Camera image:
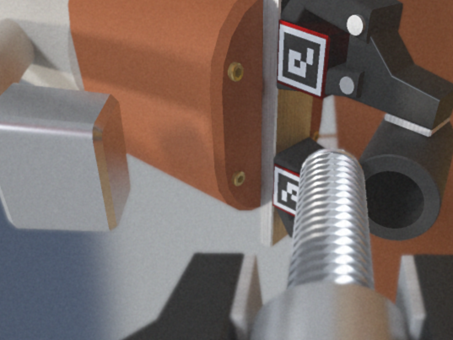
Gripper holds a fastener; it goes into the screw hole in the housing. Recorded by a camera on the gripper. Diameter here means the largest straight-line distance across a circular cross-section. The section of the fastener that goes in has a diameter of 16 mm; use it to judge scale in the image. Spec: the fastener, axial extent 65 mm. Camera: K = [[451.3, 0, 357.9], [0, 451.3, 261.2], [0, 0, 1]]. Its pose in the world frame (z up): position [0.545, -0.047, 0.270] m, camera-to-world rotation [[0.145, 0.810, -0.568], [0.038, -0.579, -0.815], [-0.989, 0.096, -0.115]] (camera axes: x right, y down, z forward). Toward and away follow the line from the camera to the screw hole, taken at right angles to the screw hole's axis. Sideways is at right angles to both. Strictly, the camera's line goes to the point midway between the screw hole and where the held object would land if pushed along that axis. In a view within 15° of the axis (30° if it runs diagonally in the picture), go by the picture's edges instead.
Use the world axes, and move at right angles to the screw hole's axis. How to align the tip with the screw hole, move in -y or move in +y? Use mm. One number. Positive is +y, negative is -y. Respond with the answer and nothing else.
-7.0
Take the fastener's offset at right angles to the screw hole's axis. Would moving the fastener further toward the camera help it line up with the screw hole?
No
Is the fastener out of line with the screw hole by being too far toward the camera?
Yes
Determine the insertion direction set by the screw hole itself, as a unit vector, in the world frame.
[-0.88, -0.26, -0.40]
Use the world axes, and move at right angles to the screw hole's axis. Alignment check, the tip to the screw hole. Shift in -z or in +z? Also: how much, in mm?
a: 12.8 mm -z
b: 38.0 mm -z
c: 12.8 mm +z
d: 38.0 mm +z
a
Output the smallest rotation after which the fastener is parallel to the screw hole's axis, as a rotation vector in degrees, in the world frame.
[4, -17, 2]
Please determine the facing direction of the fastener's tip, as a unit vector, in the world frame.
[-0.96, -0.24, -0.11]
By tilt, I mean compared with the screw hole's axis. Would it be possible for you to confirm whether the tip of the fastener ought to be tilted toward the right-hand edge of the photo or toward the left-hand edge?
It ought to be tilted toward the right-hand edge.
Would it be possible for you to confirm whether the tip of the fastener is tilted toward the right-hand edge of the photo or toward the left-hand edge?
It is tilted toward the left-hand edge.
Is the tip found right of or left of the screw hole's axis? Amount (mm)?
left, 16.4 mm
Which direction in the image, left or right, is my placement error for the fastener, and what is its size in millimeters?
Left, 16.4 mm
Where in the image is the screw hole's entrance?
(391, 201)
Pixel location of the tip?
(332, 175)
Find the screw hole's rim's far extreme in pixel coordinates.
(377, 224)
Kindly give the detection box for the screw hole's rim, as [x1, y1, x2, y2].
[359, 171, 424, 228]
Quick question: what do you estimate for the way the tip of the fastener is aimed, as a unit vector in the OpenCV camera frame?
[-0.04, -0.65, 0.75]
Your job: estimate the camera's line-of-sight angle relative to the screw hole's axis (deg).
32 deg
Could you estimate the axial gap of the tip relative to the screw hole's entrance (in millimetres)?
6.6 mm
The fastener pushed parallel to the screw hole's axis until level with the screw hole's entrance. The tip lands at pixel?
(339, 164)
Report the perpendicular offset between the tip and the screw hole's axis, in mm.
16.6 mm
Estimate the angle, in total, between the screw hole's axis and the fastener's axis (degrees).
17 deg
